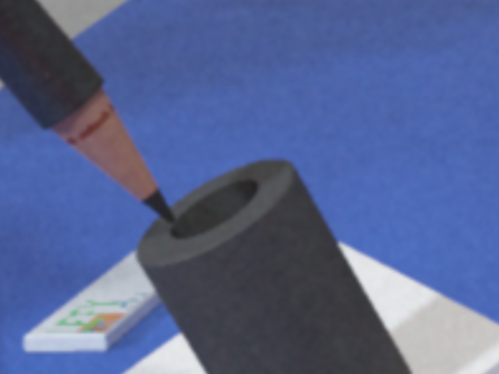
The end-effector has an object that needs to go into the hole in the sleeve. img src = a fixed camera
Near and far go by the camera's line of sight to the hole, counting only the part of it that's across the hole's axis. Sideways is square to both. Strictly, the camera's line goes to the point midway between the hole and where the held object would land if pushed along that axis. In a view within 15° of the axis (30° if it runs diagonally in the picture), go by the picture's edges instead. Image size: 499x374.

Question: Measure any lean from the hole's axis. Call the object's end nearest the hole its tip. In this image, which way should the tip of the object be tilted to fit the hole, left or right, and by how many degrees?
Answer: Left, 9 degrees

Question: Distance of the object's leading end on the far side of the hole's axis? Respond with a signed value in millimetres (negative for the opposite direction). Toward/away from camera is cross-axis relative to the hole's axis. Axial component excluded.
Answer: -1
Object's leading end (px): (172, 221)
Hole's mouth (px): (214, 209)
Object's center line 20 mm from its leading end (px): (84, 117)
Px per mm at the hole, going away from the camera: 2.3
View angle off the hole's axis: 70°
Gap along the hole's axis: 2 mm
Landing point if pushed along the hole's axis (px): (179, 232)
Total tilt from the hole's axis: 10°
